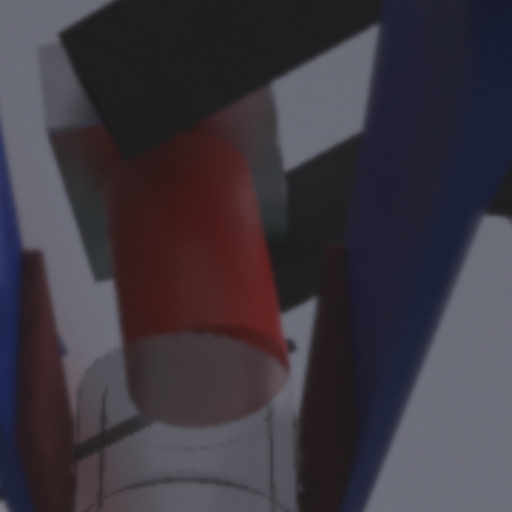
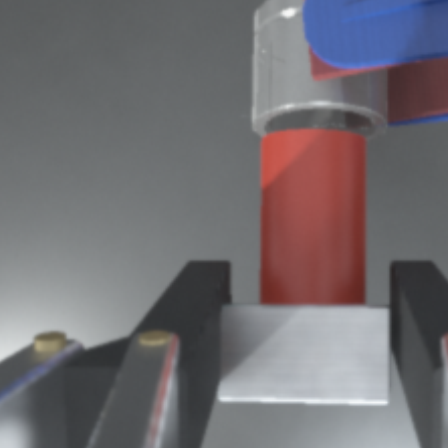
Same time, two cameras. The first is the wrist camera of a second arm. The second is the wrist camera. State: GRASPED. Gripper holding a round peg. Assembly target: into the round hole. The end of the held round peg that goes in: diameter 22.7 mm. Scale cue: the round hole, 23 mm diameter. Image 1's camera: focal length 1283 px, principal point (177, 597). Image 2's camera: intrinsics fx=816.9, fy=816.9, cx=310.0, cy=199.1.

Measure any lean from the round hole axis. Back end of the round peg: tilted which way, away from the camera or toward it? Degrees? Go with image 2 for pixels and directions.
Away from the camera, 8°

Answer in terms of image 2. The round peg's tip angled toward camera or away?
toward

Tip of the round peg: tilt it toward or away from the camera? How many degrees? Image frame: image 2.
Away, 8°

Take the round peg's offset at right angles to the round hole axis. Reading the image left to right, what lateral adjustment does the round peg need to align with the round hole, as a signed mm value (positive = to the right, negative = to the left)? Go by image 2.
+1.3 mm

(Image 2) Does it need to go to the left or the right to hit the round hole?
right

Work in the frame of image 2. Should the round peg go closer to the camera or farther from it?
Farther
